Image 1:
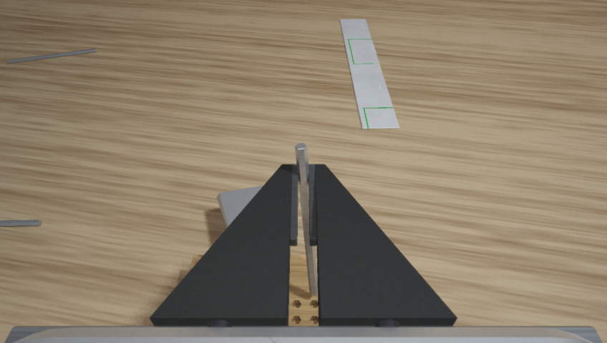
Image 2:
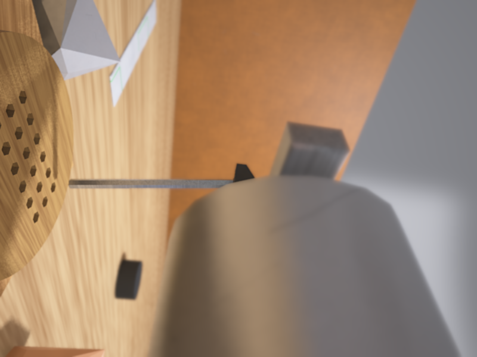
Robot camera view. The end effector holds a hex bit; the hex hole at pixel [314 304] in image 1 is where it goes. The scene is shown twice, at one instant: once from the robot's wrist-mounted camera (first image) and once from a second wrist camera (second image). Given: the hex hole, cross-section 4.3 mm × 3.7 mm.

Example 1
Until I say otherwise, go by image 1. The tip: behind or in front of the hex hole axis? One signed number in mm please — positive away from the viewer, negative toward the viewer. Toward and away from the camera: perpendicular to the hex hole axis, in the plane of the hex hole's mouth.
+3

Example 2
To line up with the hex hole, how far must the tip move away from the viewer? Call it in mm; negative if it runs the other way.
-3

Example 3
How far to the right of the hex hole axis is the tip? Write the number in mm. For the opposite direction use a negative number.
0

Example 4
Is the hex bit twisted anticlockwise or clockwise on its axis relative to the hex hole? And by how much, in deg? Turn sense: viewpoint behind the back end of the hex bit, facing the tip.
Can't tell exactly from this view: probably between 24 degrees clockwise and 5 degrees anticlockwise. I'd look again from closer, or from another side.

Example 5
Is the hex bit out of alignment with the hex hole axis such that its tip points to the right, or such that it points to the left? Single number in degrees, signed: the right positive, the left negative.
+4

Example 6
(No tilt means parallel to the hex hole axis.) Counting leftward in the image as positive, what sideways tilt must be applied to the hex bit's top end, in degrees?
-4°

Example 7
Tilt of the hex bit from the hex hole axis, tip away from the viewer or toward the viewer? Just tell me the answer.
Toward

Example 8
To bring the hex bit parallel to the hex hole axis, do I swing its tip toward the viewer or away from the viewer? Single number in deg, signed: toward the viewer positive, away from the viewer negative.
-6
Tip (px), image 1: [314, 292]
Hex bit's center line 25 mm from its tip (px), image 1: [310, 255]
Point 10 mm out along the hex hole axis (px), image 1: [314, 292]
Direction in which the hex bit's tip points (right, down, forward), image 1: [0.07, 0.78, 0.63]
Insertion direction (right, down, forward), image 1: [0.00, 0.71, 0.70]
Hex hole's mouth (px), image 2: [53, 187]
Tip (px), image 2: [69, 183]
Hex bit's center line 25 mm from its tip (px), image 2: [137, 183]
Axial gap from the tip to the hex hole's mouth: 5 mm
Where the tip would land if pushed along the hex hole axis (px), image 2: [56, 182]
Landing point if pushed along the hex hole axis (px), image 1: [313, 298]
